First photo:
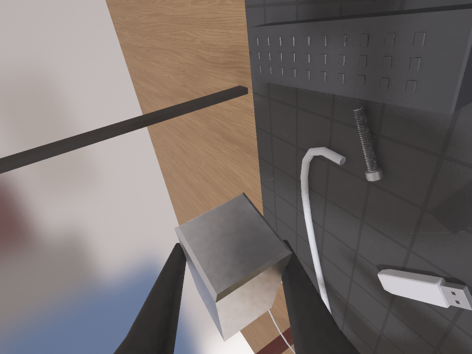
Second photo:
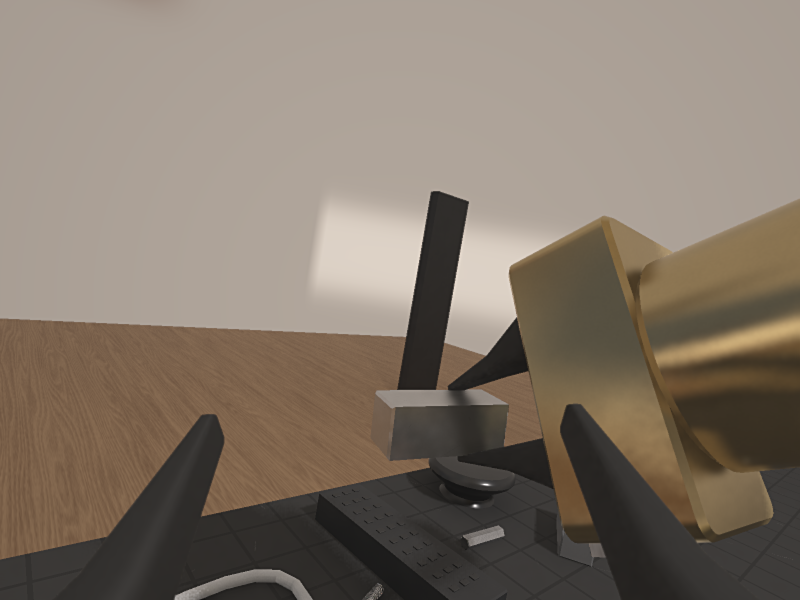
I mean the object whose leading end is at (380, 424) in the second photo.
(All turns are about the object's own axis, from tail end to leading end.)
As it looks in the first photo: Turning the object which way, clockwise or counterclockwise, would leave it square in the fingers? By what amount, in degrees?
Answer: 30.7 degrees clockwise

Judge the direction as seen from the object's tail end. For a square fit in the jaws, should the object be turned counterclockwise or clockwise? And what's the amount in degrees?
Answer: 30.7 degrees clockwise

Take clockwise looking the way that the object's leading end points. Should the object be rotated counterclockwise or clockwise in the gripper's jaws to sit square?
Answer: clockwise

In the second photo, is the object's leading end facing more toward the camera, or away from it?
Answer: toward
